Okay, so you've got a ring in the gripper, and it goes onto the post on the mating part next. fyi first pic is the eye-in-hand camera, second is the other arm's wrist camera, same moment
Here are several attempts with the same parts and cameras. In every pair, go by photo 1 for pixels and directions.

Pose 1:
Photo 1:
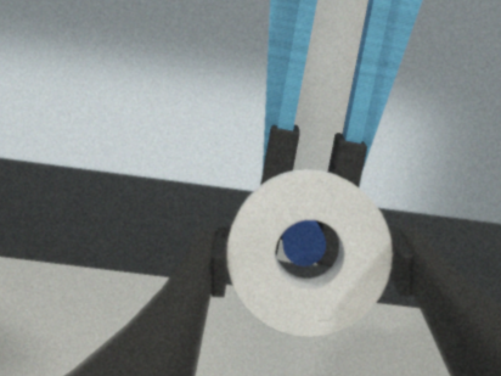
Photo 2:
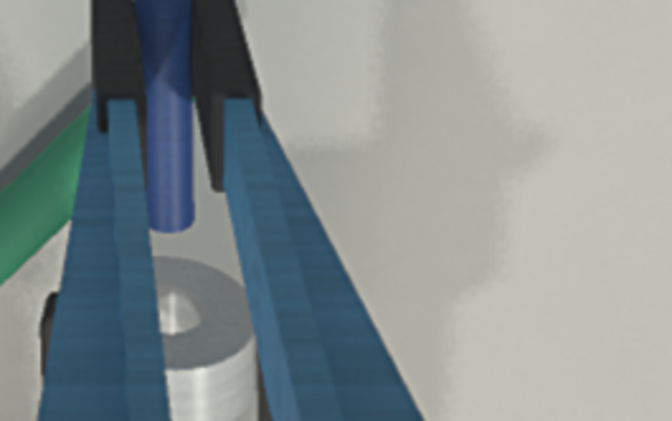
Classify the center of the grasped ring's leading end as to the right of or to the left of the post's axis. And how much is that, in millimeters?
0 mm

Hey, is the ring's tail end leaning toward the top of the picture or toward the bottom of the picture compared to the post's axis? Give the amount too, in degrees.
0 degrees

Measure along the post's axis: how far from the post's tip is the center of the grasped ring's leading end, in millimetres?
15 mm

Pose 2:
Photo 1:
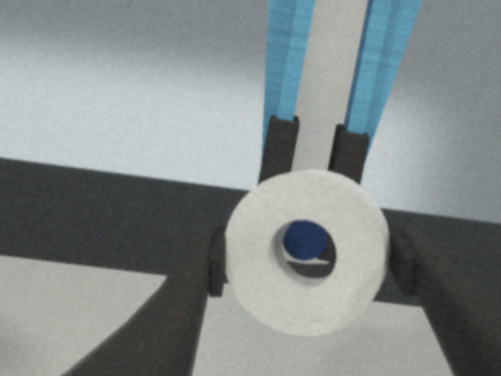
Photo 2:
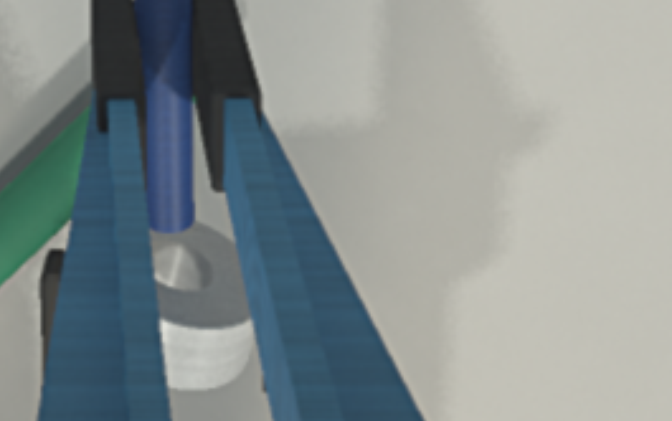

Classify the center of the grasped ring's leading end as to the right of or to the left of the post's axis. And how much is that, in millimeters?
1 mm right

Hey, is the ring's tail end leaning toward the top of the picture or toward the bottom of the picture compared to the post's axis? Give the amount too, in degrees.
0 degrees

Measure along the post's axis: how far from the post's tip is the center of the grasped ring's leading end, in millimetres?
9 mm

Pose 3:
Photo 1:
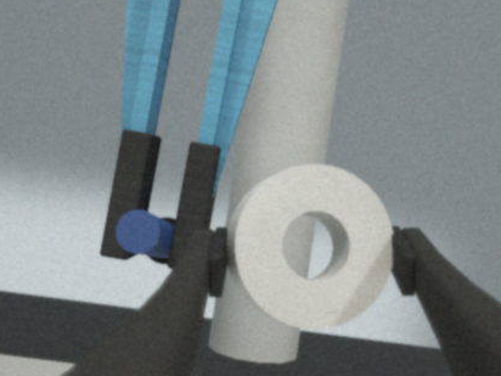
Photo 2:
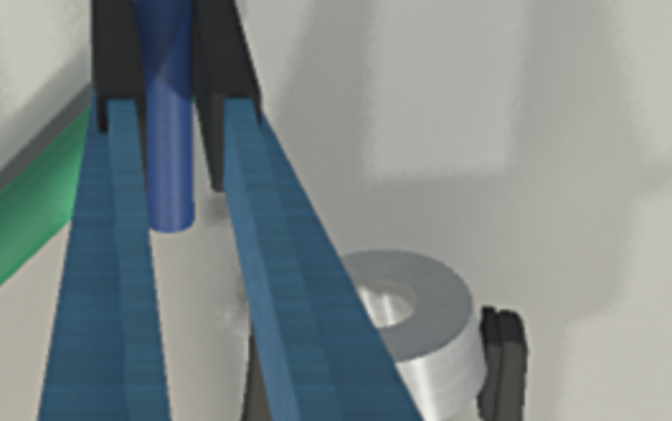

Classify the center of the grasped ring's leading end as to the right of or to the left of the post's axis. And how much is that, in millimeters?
33 mm right

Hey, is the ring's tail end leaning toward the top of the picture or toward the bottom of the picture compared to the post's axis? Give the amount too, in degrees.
0 degrees

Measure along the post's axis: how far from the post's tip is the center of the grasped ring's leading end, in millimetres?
14 mm
